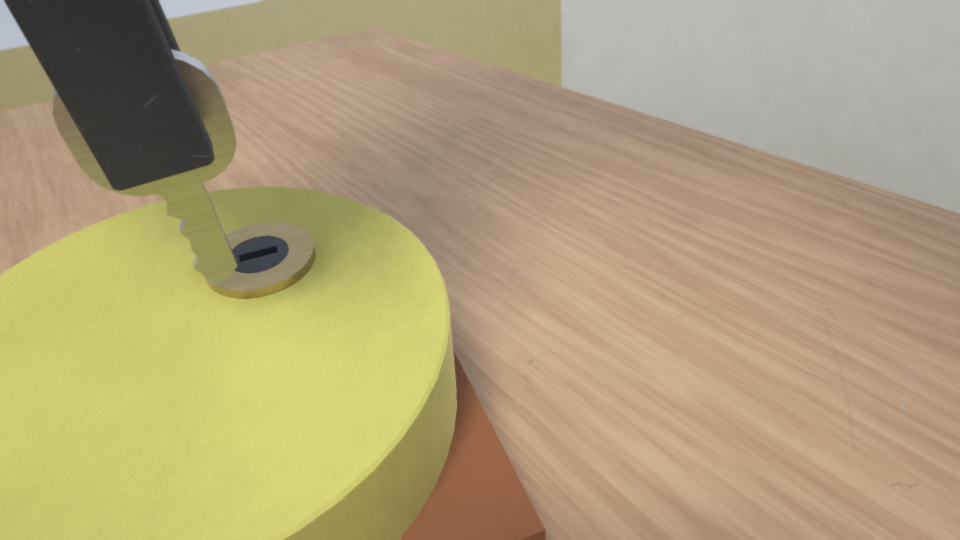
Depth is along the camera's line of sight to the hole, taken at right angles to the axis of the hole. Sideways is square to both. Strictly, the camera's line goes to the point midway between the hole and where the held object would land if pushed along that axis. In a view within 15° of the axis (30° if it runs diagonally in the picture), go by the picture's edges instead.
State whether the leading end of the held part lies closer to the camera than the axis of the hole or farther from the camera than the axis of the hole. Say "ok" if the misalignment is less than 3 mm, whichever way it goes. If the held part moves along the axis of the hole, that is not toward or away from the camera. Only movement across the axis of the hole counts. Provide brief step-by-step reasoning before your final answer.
Tip at [221, 277], hole at [258, 253]
Gap along the axis ≈ 3.2 mm
Pushed straight in, it lands at [225, 287]
Its miss has a component of 22.2 px closer to the camera
Scale that way ≈ 2.53 px/mm
Offset = 22.2 / 2.53 = 8.8 mm
=> Closer
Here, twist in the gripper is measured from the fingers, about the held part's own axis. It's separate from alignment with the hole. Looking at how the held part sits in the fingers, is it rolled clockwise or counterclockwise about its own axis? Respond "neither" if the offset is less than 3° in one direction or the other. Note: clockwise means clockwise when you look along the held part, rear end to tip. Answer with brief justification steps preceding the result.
Across its tip, its midline runs from [215, 279] to [226, 275]
Square in the fingers, that would run from [215, 279] to [226, 275]
So it's rolled about 0°
=> neither
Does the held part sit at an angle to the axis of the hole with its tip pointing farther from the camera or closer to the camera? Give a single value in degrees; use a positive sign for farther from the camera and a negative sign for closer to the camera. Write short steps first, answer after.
If it were straight, the held part would be seen about 54° from end-on
It's seen about 47° from end-on
Its rear end leans 54 - 47 = 7° closer to the camera, so its tip points farther from the camera
=> 7
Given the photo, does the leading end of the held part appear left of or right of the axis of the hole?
Left
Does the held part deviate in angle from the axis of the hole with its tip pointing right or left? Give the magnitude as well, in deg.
Right, 2°
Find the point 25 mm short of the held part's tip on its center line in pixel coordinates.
[181, 191]
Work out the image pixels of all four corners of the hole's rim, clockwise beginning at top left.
[238, 255], [276, 245], [278, 252], [239, 262]
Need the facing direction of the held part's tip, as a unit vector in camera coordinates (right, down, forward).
[0.00, 0.68, 0.73]
